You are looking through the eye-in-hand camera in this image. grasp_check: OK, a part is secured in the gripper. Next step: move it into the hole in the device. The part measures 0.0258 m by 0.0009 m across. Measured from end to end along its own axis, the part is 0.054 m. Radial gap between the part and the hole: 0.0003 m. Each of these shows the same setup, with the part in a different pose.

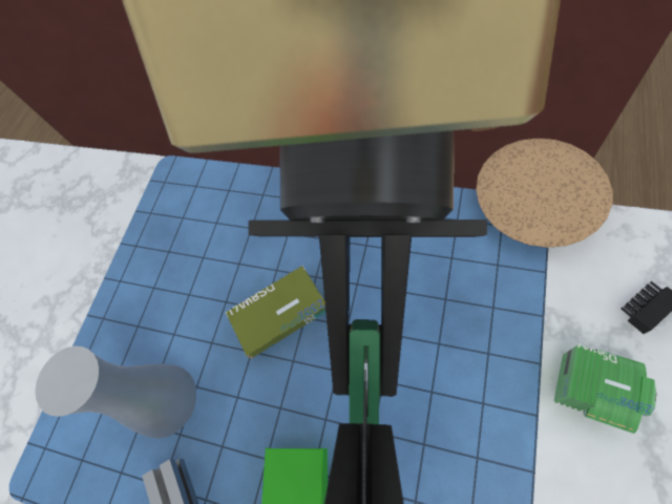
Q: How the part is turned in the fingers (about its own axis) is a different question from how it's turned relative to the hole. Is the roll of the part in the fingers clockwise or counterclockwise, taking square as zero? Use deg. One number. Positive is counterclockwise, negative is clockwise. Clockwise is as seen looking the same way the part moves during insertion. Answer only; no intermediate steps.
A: 0
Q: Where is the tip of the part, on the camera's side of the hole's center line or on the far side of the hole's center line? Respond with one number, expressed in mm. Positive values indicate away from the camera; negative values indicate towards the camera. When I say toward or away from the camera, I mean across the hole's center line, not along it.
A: 0
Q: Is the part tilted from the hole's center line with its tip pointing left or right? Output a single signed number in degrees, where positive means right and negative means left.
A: 0
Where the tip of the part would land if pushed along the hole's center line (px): (366, 381)

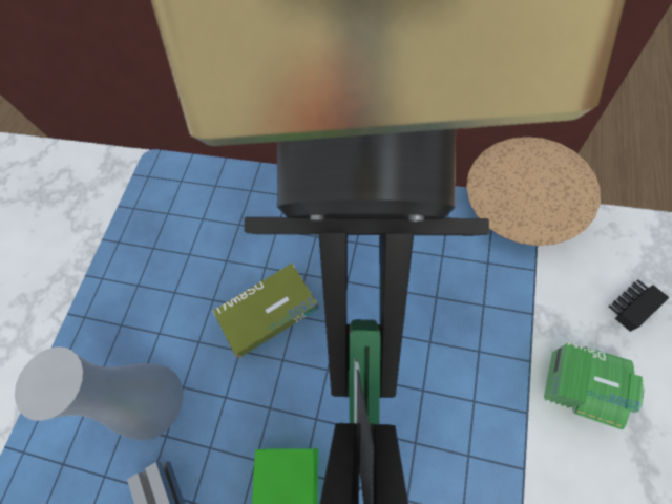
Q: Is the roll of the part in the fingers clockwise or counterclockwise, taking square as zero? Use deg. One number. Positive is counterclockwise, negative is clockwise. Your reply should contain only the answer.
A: 0
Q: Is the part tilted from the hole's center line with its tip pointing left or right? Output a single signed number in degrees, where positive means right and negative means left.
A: -3
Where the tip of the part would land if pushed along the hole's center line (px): (355, 384)
